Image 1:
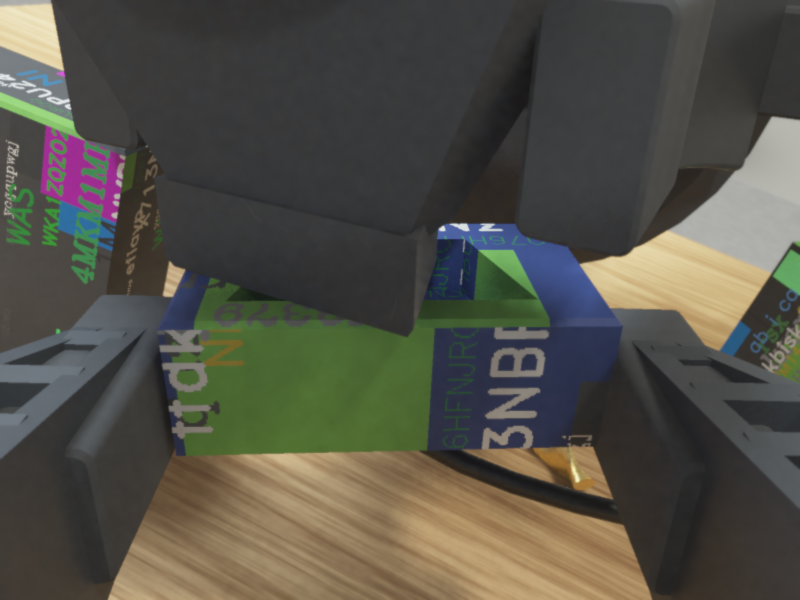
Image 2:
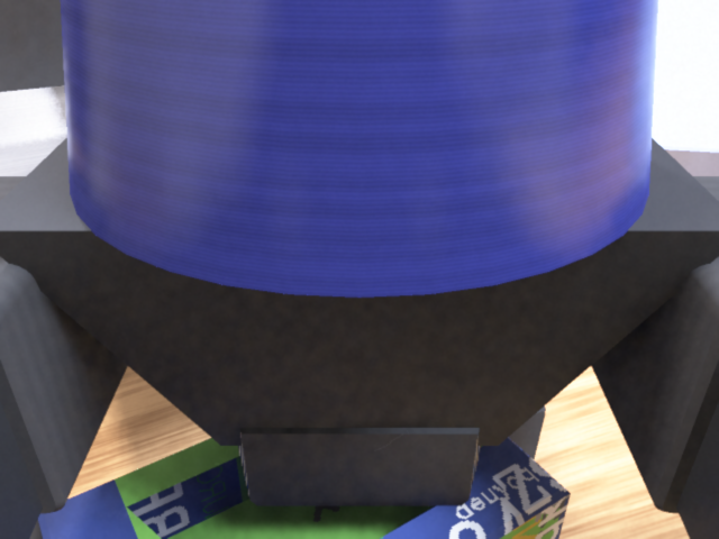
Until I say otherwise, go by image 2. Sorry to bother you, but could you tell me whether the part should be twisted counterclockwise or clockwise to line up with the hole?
Counterclockwise
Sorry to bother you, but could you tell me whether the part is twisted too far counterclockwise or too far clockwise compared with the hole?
Clockwise
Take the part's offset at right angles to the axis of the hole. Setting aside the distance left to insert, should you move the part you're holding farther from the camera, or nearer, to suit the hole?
Nearer
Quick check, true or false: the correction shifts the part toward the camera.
True
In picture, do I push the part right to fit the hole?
No
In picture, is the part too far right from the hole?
Yes
